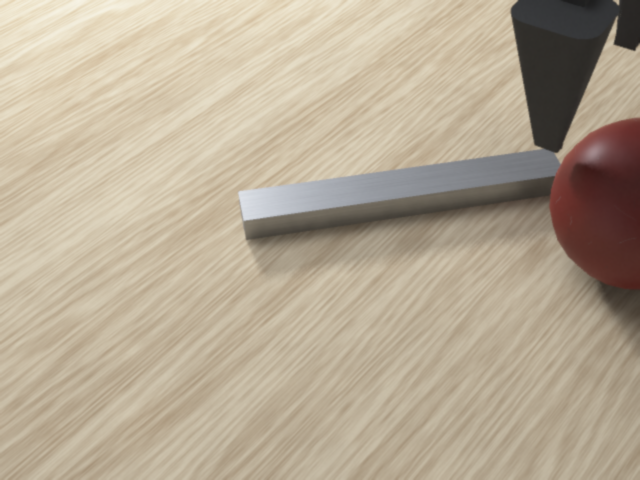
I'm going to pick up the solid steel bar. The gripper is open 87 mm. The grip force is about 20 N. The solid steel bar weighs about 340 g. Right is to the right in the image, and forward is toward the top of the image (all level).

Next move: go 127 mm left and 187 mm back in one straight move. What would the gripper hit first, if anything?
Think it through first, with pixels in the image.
Path of the gripper's tip: [589, 93] to [307, 457]
Height above the table: 60 mm to 60 mm
Nothing is in the way.
Answer: Nothing
